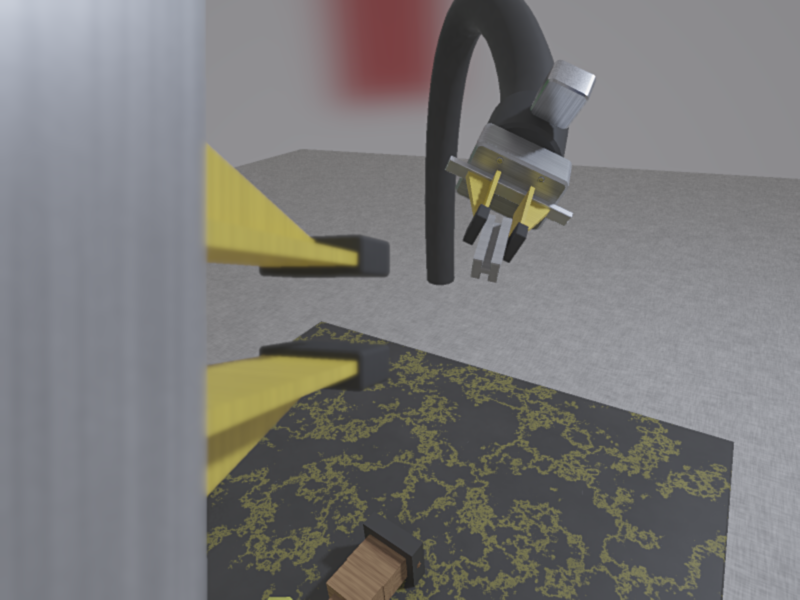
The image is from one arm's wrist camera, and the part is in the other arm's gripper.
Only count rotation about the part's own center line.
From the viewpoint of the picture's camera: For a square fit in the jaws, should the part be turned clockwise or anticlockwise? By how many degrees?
16 degrees clockwise

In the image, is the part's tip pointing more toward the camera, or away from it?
toward

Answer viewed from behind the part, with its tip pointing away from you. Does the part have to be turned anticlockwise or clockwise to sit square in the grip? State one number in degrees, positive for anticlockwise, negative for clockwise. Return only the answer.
16

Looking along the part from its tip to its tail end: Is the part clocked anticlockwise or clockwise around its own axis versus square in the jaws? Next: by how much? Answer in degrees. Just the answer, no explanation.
16 degrees anticlockwise
